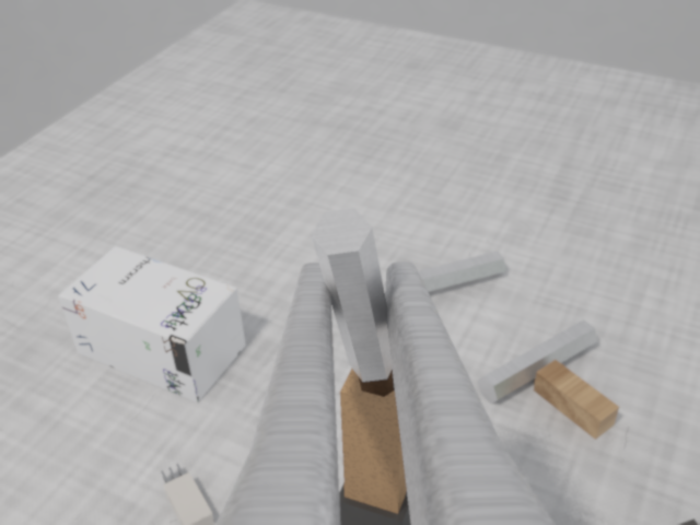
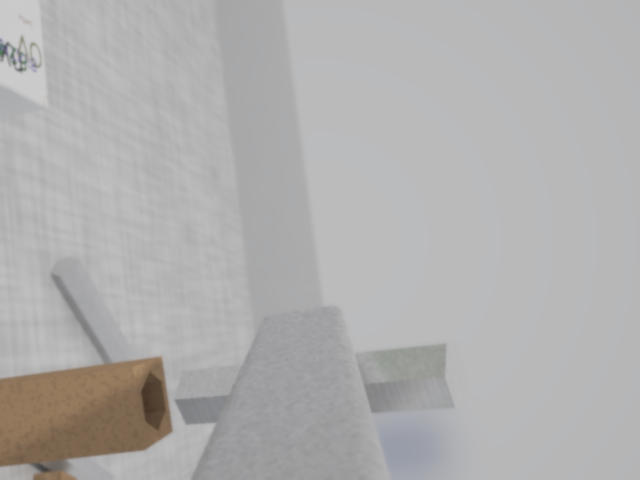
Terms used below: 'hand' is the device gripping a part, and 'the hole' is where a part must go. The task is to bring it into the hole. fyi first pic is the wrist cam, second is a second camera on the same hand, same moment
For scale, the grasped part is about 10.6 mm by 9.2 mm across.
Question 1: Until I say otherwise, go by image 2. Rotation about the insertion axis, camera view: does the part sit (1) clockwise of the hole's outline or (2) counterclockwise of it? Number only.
2

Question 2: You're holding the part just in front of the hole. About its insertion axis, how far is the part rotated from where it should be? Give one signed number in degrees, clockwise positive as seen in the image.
-23°

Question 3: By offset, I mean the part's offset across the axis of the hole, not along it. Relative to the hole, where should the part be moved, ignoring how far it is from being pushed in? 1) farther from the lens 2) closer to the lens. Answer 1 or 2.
1

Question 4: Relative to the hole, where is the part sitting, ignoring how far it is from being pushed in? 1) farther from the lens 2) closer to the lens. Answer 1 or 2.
2

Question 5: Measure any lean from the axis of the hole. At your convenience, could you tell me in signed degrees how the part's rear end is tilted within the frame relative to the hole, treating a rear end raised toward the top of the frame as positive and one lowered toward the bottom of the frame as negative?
-2°

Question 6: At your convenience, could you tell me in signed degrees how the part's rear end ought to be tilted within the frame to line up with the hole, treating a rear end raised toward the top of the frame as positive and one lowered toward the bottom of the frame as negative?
+2°

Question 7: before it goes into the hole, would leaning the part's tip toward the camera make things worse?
no

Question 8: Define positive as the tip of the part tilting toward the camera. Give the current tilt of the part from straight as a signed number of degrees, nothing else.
-17
